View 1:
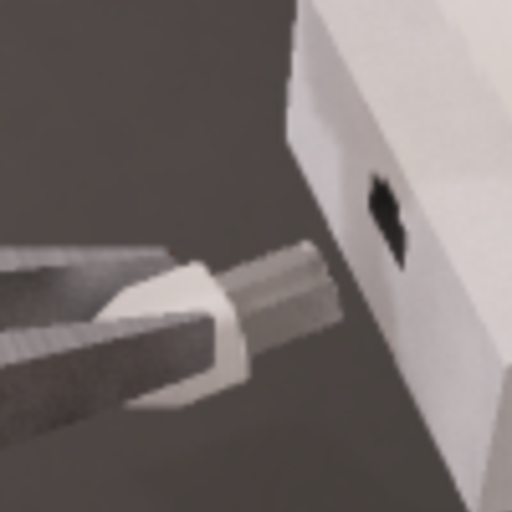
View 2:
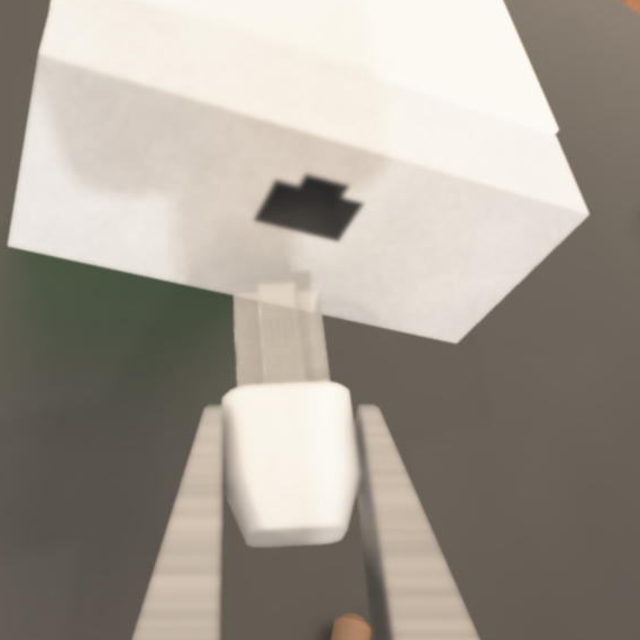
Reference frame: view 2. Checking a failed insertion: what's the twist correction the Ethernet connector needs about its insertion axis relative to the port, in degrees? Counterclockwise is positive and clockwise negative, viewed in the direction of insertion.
-20°
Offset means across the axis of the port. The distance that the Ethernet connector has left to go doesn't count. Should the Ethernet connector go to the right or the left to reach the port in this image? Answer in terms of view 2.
The right
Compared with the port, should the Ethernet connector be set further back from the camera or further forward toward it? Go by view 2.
Further forward
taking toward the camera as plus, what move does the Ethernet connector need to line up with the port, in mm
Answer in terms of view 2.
+9.1 mm
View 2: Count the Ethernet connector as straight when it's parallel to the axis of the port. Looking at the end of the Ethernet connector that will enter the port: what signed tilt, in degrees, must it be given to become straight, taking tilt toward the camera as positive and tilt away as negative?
-8°
